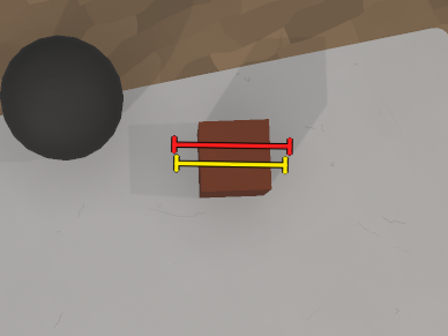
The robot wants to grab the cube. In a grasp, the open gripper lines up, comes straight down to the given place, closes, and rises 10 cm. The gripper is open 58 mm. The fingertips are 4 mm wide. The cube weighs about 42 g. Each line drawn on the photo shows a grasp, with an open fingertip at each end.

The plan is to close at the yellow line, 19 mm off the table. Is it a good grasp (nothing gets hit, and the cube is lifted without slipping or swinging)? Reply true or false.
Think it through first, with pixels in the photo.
Open fingertips: (176, 163) and (285, 165)
Way in: clear.
The fingers overlap it by 17 mm from their tips.
Width at the pads: 35 mm
Once gripped, the pads press on it head-on.
Weight: about 42 g
Center of mass: (232, 160), 2 mm horizontally from the middle of where it's gripped
The pads can hold that.
Answer: true
